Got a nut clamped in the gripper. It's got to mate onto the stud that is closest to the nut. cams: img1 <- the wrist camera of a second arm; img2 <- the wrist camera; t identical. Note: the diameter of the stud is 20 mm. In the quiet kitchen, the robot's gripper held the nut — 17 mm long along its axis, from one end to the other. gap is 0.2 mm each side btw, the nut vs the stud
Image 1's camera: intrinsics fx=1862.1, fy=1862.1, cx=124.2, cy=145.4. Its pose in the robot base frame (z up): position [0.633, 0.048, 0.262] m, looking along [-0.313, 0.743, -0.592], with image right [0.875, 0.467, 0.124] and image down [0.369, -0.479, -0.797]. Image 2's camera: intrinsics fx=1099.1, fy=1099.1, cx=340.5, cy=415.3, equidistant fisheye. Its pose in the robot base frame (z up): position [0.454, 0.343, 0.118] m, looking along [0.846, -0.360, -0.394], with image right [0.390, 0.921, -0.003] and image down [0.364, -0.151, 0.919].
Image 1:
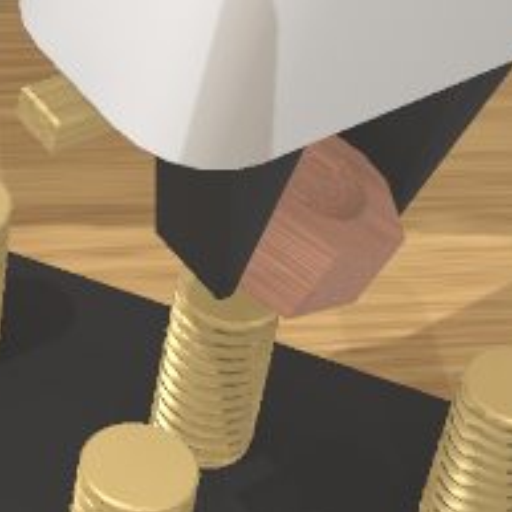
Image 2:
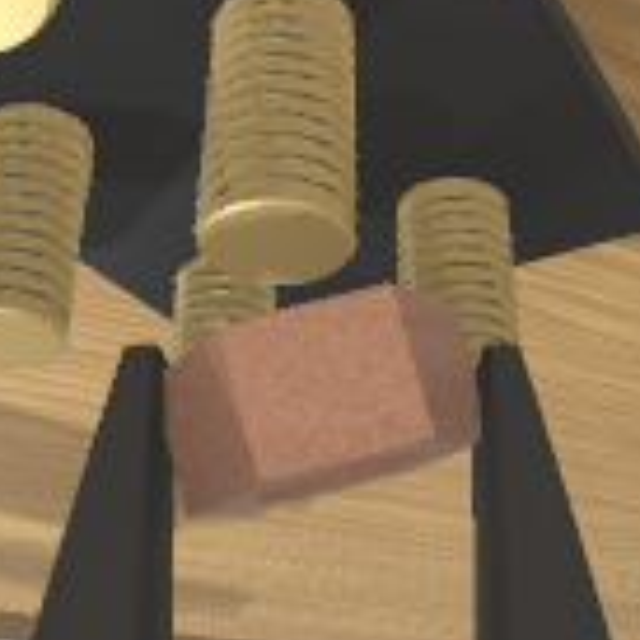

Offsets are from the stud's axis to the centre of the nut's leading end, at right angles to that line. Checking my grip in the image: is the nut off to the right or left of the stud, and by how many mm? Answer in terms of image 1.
Right, 4.6 mm
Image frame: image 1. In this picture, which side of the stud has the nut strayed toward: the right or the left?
It has strayed toward the right.
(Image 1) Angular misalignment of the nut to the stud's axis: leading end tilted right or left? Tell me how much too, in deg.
20.4° left
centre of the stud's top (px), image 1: x=230, y=287
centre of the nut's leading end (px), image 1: x=266, y=244
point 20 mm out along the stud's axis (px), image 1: x=248, y=200
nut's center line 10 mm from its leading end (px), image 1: x=295, y=205
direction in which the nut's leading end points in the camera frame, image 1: [-0.47, 0.70, 0.54]
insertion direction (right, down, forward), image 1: [-0.12, 0.80, 0.59]
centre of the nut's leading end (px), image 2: x=304, y=339
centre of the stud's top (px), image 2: x=274, y=248
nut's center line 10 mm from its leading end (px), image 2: x=326, y=419
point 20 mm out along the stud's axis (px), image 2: x=269, y=400
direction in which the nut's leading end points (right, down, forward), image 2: [-0.26, -0.95, 0.15]
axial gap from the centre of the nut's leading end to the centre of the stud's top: 10.8 mm
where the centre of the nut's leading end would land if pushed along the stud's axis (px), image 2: x=305, y=260
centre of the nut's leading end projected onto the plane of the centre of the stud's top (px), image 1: x=256, y=290
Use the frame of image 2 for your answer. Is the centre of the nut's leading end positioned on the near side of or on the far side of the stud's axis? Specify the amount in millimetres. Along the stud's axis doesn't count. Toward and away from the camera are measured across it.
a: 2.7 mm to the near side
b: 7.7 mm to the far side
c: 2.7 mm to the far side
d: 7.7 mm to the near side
c
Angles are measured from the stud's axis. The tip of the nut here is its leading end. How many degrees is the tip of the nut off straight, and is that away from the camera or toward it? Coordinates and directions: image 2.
13.3°, toward the camera
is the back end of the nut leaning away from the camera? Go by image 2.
yes
